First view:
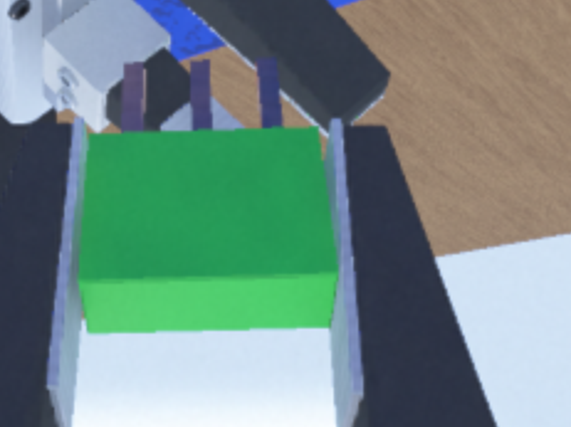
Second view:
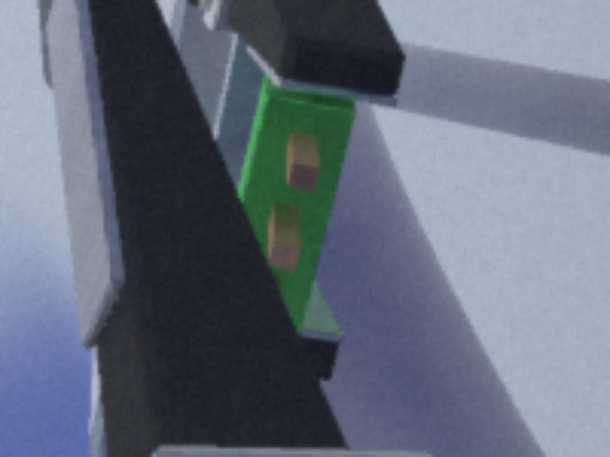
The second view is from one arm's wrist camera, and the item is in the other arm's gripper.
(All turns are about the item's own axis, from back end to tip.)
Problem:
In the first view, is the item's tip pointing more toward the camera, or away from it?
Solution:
Away
